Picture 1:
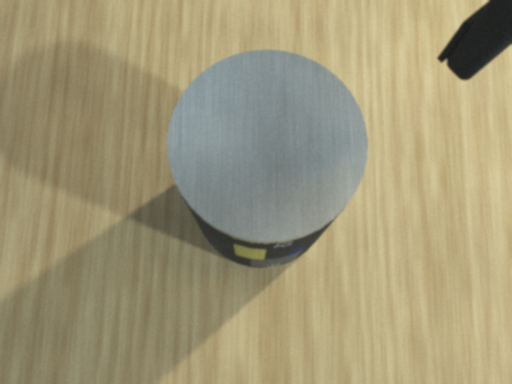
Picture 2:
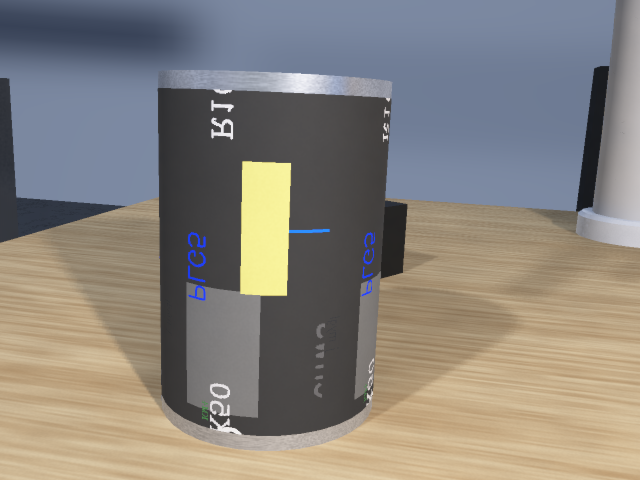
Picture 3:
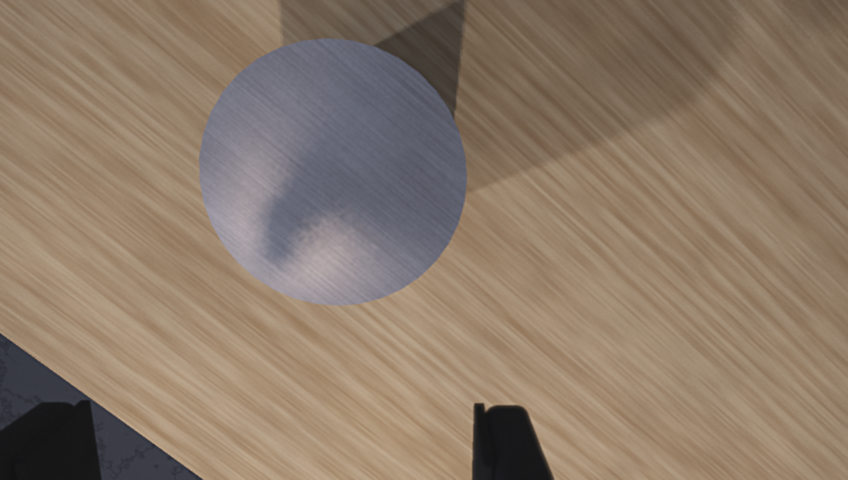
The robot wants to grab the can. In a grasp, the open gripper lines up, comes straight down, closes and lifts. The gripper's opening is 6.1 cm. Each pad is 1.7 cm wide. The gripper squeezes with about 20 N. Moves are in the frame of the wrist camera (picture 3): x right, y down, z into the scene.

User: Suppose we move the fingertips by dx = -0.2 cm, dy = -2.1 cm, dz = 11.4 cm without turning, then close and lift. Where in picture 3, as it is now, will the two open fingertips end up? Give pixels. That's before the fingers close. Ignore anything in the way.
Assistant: [269, 277] and [441, 278]

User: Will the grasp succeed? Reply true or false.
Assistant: false

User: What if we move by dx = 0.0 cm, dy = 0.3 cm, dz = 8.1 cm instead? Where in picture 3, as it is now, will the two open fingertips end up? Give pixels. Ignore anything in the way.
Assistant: [246, 362] and [450, 363]

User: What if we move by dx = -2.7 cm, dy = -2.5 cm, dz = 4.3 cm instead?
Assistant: [83, 276] and [342, 278]

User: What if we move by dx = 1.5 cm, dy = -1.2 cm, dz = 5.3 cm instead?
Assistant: [274, 327] and [516, 328]
